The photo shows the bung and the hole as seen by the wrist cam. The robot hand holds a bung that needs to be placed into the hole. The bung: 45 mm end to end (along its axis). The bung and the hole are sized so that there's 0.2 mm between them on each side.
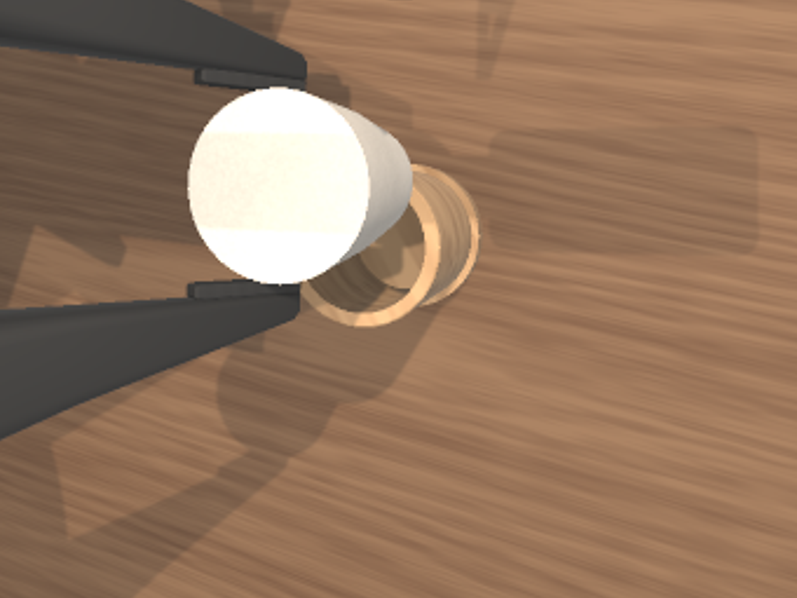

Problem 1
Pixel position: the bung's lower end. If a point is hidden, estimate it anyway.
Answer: (356,180)
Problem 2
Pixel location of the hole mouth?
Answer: (359,246)
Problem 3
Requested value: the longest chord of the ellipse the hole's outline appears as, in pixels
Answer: 134 px
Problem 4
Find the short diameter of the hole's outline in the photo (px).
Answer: 127 px
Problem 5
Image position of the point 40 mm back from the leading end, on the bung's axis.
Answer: (286,185)
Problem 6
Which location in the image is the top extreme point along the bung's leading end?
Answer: (350,123)
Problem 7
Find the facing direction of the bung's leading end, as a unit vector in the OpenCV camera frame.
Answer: [0.28, -0.02, 0.96]
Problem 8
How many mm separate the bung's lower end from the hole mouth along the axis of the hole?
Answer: 5 mm
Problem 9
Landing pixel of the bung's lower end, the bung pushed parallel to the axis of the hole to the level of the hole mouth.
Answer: (362,181)
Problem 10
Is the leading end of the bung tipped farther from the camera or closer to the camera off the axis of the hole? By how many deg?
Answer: 0 degrees
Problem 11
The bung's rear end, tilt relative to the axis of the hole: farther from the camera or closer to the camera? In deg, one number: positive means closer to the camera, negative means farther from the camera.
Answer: 0
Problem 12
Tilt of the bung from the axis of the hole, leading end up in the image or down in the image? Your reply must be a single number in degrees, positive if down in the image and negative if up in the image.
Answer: -2
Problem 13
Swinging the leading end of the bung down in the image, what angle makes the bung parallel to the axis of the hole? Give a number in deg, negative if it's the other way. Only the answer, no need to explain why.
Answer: 2
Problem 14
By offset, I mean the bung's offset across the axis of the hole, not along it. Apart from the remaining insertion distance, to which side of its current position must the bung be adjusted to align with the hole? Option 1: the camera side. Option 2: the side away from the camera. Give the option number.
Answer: 2
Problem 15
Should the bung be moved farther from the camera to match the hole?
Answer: Yes
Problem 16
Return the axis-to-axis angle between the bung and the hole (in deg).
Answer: 2 degrees
